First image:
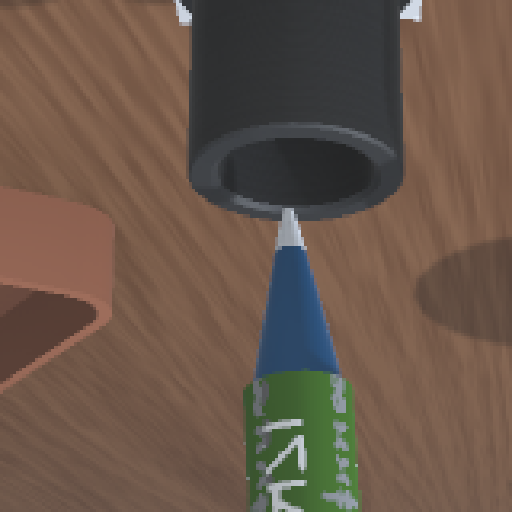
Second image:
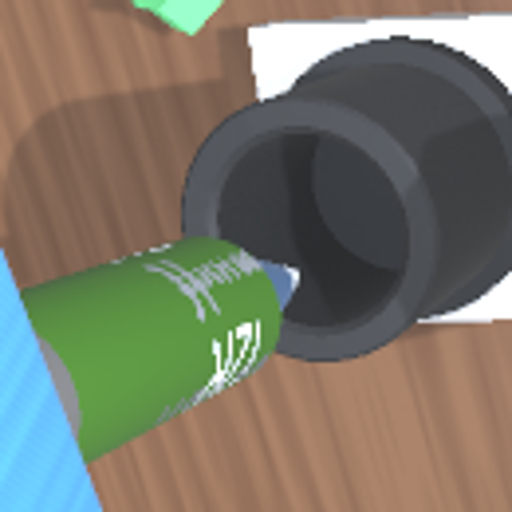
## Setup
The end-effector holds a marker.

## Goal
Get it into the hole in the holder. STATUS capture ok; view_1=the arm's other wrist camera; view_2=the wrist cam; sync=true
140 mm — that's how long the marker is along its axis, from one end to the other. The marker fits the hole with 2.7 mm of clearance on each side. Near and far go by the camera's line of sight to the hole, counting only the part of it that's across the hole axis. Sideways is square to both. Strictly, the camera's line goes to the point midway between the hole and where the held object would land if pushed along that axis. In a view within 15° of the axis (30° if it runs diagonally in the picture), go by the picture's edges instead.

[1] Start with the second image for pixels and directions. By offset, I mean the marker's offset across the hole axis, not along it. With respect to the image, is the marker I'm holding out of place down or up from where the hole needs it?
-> down
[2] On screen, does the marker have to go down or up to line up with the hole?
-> Up
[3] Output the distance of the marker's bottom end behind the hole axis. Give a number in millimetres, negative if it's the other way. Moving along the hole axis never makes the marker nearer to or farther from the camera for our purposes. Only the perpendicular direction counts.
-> +2
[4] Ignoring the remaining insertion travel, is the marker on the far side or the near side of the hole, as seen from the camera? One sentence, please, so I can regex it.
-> It is on the far side.
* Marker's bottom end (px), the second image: [293, 275]
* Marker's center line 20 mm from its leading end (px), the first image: [296, 363]
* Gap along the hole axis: 3 mm
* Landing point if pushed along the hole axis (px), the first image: [288, 190]
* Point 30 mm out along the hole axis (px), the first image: [296, 422]
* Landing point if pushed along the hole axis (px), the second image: [302, 269]
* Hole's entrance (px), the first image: [295, 177]
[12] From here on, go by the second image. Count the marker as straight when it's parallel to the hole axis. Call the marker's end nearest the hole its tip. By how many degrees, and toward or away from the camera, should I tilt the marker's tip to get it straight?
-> 4.1 degrees, toward the camera.
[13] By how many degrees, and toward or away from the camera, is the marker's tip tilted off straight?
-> 4.1 degrees, away from the camera.
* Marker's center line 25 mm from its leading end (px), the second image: [201, 314]
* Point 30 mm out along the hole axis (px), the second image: [183, 301]
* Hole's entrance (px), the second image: [308, 233]
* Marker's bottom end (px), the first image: [288, 210]
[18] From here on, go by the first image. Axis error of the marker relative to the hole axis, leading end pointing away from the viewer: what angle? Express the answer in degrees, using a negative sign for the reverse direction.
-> +4.0
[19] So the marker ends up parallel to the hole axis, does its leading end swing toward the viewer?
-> Yes
